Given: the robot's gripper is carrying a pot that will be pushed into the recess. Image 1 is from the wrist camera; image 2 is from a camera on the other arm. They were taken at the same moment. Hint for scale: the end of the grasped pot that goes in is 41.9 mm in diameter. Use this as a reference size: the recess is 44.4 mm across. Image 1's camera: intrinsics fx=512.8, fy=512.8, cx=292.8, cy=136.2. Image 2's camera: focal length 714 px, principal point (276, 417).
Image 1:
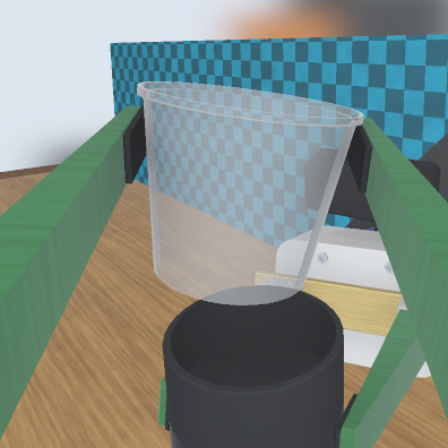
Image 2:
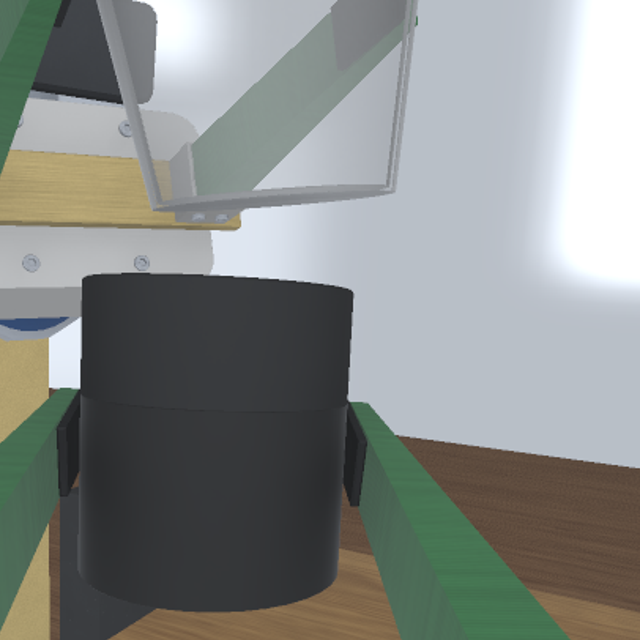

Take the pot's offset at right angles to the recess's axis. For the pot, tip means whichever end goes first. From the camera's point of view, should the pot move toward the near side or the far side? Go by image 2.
Toward the far side.
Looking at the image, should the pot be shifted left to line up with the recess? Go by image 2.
Yes
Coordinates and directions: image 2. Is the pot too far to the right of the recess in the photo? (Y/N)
Y
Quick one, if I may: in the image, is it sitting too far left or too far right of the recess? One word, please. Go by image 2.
right
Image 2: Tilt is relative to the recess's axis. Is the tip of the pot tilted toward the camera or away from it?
away
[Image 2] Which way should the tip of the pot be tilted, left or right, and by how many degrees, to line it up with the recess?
Left, 7 degrees
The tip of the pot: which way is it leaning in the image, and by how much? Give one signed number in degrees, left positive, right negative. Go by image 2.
-7°
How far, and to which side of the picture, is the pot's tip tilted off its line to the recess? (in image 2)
7° to the right
